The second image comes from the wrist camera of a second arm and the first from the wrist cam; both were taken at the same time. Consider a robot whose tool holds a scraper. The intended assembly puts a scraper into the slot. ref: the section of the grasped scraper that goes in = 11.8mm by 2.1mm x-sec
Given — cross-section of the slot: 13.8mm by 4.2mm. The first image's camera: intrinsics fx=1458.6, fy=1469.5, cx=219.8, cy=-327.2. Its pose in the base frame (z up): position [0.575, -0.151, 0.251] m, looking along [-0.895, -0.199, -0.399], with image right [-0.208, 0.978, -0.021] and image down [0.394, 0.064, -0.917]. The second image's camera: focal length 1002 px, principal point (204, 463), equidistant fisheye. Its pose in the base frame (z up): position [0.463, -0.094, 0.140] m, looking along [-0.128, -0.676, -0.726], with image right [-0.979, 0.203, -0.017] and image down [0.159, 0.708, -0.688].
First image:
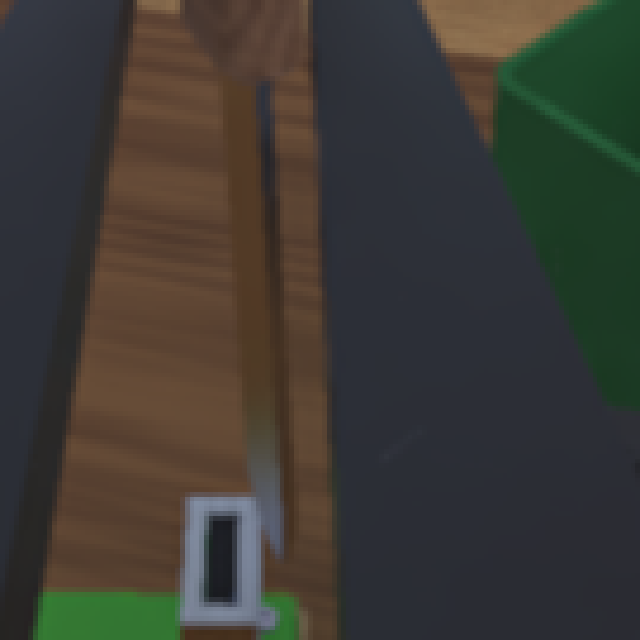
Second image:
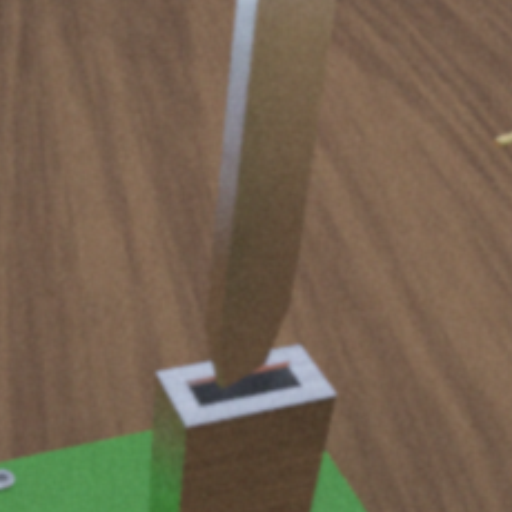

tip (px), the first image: (274, 541)
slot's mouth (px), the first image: (221, 557)
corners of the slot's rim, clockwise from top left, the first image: (208, 515), (237, 515), (235, 602), (204, 602)
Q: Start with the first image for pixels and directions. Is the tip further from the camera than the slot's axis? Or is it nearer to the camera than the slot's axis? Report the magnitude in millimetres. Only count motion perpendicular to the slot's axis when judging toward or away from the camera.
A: 5.1 mm nearer
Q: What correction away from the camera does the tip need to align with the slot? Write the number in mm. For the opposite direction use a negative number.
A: 5.1
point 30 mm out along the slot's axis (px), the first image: (217, 383)
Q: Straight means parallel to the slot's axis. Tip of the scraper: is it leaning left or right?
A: Right.
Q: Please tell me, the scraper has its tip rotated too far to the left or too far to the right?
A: Too far to the right.
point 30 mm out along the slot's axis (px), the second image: (276, 168)
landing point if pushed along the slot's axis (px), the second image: (234, 429)
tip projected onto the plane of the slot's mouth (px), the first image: (274, 589)
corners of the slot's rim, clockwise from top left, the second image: (189, 382), (288, 363), (303, 383), (201, 404)
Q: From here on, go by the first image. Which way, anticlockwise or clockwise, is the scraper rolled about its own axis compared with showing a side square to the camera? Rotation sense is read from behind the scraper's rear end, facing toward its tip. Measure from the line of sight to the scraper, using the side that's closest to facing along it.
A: anticlockwise
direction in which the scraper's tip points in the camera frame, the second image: [-0.08, 0.75, 0.66]
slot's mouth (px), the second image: (246, 383)
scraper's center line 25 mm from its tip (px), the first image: (264, 389)
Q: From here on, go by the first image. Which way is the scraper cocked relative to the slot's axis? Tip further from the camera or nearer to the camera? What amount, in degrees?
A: 1 degree nearer
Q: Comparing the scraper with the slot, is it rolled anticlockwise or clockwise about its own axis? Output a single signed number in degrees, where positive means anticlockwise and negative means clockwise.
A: 24
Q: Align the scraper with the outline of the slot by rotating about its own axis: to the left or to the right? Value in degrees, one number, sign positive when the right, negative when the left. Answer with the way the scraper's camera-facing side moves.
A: -24
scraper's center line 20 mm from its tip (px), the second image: (261, 216)
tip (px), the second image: (241, 374)
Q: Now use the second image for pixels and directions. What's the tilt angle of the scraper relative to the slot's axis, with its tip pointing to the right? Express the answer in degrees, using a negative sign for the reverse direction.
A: 0
